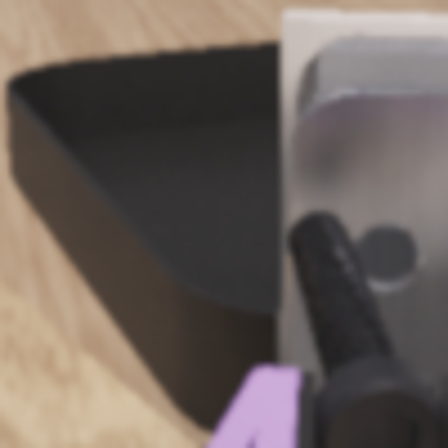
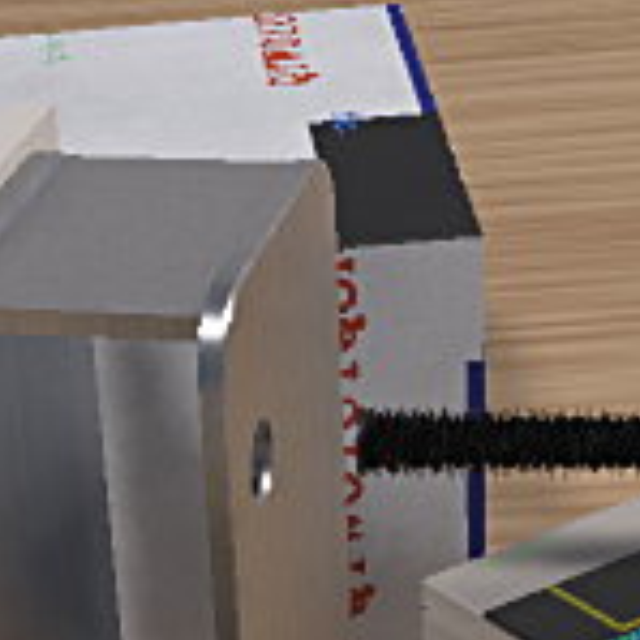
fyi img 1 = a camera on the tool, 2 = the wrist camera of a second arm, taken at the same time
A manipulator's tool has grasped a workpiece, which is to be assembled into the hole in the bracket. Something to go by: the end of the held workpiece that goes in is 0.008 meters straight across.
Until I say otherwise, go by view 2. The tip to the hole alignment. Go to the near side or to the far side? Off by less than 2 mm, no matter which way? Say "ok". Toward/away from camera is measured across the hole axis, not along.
far side
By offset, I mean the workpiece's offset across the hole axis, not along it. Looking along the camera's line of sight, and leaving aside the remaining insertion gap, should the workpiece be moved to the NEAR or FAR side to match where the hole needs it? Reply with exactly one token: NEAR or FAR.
FAR
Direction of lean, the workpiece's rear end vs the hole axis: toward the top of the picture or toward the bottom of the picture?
up
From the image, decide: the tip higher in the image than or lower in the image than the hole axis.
higher
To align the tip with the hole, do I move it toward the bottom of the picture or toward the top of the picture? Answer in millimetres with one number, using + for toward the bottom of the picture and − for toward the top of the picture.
2.7
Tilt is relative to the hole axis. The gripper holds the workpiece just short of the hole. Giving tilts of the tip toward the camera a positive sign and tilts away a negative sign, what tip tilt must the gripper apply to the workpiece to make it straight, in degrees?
-7.0°
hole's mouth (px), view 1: x=386, y=256
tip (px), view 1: x=317, y=238
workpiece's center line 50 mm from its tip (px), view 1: x=379, y=426
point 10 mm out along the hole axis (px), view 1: x=389, y=283
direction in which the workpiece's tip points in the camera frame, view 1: [-0.12, -0.46, 0.88]
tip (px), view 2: x=358, y=441
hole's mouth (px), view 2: x=261, y=460
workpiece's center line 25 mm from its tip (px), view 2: x=587, y=442
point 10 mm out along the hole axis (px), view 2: x=346, y=465
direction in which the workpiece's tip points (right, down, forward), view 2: [-0.99, -0.04, 0.14]
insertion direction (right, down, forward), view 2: [-0.96, -0.11, 0.25]
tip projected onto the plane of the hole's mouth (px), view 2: x=237, y=434
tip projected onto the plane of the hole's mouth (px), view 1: x=319, y=202
